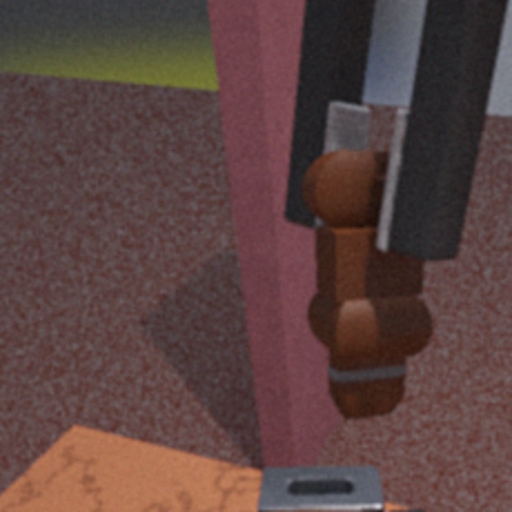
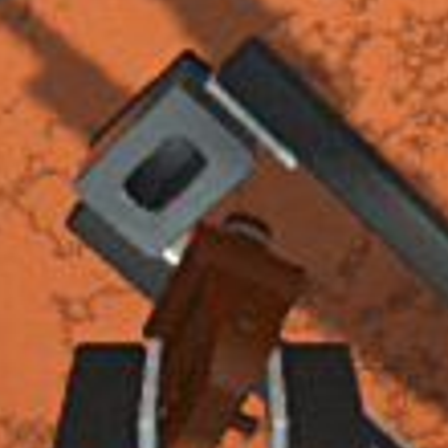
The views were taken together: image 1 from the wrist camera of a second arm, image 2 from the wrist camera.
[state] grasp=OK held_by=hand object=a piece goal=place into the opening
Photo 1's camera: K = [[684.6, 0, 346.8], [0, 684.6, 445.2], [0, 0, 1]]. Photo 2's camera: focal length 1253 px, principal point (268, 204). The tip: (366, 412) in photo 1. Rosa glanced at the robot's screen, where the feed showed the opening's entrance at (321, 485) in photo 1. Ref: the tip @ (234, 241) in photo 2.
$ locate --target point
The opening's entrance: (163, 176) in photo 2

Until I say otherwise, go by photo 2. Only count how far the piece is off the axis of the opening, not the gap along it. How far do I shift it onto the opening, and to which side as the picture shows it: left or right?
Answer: 16.1 mm to the left
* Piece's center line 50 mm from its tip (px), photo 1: (370, 186)
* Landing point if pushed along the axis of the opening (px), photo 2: (244, 181)
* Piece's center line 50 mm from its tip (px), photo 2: (207, 402)
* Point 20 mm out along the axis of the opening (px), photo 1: (320, 415)
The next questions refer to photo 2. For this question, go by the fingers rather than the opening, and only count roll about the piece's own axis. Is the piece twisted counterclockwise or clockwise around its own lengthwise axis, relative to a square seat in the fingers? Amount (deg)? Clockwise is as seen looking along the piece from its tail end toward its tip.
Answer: Clockwise, 25.0 degrees
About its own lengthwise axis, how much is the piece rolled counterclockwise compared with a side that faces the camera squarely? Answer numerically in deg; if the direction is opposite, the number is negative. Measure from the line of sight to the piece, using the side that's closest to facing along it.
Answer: -17.3
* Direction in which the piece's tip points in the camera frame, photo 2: [0.05, -0.44, 0.89]
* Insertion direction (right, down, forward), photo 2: [0.05, -0.44, 0.89]
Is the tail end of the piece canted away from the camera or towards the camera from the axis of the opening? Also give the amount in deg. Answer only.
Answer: 0.0 degrees
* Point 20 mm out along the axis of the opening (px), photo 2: (149, 221)
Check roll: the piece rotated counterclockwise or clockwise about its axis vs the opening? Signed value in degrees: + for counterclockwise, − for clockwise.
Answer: 18.0
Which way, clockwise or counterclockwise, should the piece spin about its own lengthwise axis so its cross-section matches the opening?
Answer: Clockwise
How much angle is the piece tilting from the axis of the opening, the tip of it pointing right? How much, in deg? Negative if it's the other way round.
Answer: 0.0
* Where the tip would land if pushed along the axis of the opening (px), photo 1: (364, 507)
